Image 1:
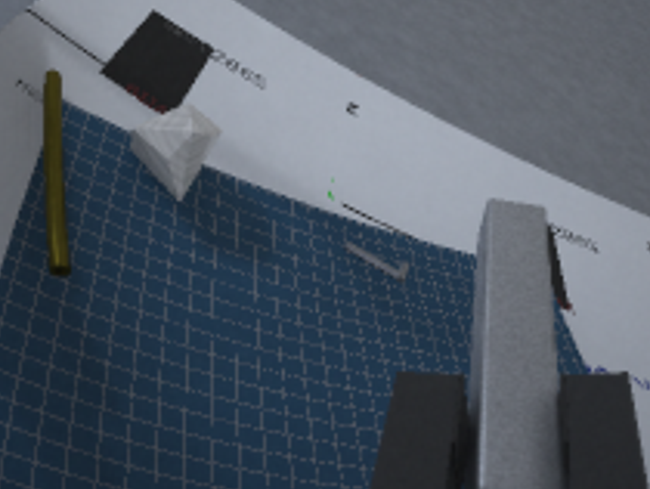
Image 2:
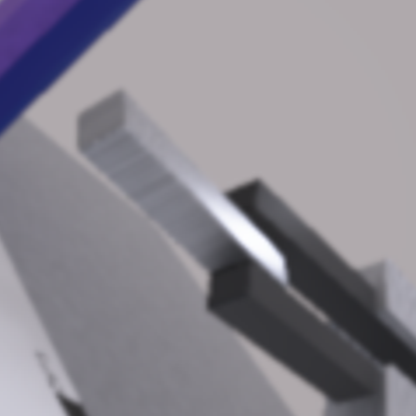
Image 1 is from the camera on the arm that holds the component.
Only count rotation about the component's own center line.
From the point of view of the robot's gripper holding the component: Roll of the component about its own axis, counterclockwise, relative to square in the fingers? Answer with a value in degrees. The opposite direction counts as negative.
-13
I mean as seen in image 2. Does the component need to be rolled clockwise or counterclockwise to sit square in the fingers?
Clockwise
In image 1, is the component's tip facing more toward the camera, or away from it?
Away
